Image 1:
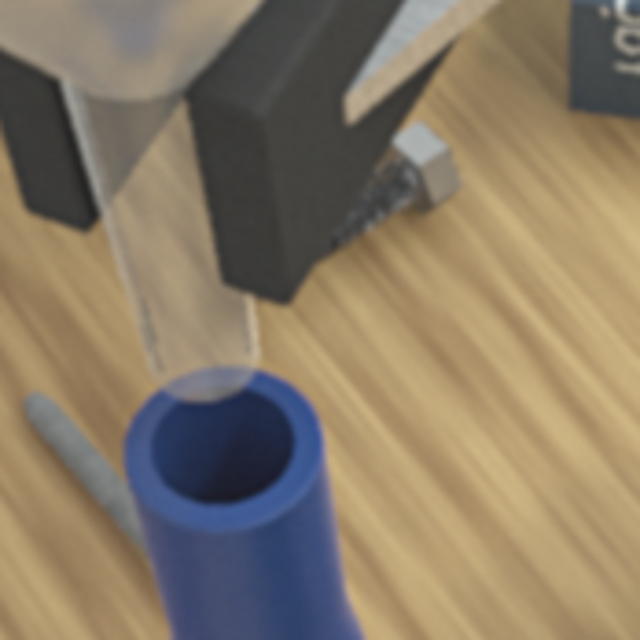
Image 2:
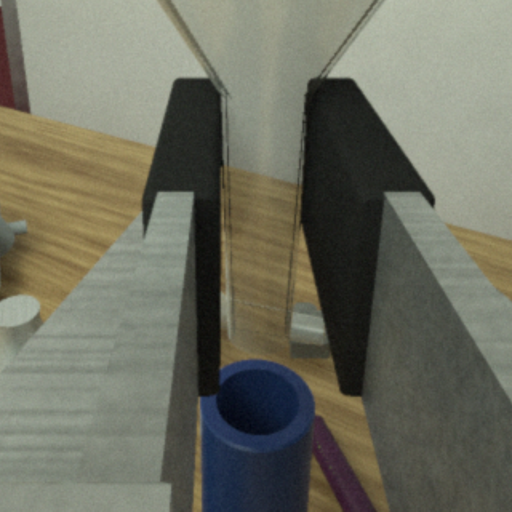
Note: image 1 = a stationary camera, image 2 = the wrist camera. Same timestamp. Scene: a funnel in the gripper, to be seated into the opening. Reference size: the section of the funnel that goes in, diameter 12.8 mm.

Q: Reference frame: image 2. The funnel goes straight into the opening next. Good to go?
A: Yes. It's lined up and straight, so push it straight in.
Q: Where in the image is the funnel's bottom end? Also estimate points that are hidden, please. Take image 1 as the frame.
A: [203, 356]
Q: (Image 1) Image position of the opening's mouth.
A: [223, 445]
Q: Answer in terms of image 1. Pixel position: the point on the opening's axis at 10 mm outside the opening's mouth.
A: [210, 385]
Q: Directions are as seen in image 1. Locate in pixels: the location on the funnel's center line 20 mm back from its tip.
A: [173, 217]
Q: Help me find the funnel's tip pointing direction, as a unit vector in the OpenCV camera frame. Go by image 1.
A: [0.00, 0.49, 0.87]
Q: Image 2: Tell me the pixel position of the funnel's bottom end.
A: [259, 332]
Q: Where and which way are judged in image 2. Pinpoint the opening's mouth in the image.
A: [257, 400]
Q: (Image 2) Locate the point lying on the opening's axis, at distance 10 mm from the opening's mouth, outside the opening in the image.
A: [258, 354]
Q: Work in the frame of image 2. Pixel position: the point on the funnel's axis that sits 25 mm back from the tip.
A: [263, 197]
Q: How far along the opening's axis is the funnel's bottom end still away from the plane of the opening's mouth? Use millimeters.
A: 14.6 mm
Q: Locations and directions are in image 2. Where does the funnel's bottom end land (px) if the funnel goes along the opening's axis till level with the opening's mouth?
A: [257, 400]
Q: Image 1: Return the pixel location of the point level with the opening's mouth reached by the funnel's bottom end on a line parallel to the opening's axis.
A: [223, 445]
